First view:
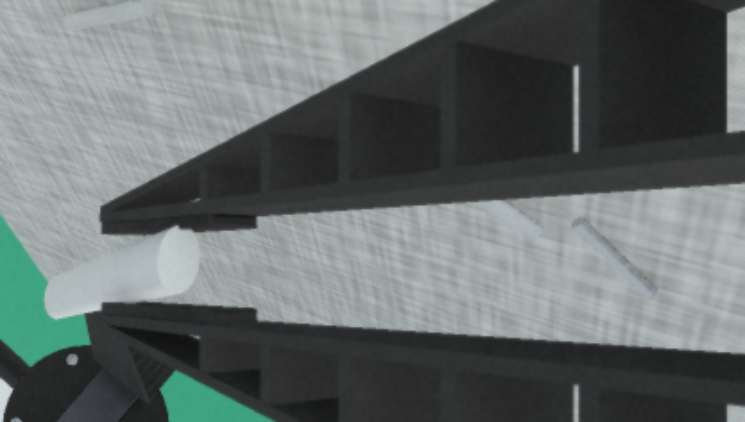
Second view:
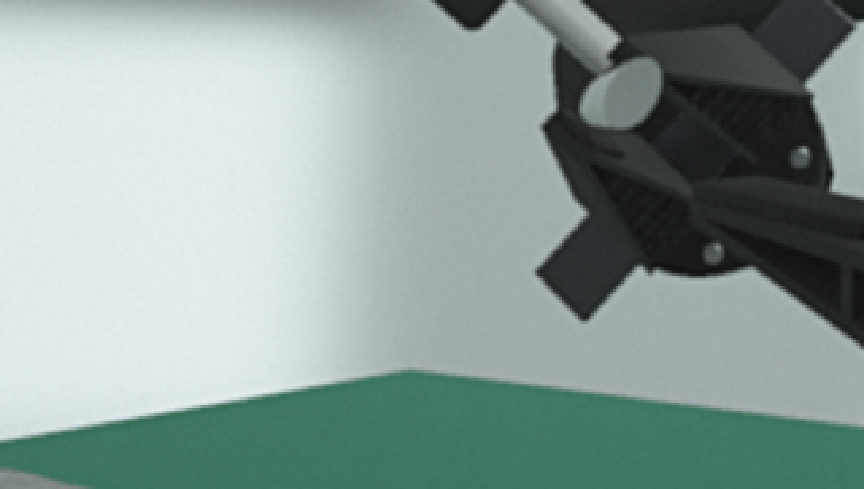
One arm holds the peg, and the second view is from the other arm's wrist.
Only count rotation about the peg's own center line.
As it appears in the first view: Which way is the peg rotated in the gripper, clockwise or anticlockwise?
clockwise
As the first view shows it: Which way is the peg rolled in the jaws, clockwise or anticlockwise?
clockwise
